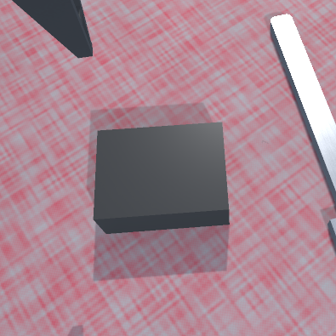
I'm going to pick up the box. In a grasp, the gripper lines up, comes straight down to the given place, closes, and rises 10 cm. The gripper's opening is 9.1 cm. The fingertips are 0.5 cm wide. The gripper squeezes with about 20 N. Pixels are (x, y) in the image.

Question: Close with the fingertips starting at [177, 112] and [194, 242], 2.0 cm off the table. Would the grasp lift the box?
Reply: Yes
